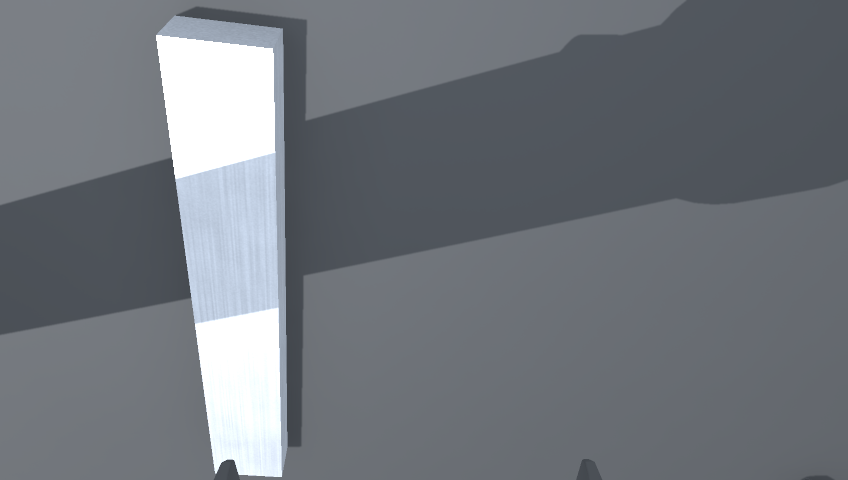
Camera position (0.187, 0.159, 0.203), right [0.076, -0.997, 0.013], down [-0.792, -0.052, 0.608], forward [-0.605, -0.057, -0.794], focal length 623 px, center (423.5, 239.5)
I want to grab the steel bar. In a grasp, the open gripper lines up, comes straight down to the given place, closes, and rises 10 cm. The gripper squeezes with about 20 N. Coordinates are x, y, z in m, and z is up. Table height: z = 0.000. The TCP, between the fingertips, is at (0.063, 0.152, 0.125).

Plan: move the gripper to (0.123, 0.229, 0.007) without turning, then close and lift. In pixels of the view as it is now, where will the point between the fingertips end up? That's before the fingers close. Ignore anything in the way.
(171, 3)

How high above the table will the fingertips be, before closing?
0.007 m

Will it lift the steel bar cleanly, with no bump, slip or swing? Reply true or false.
false
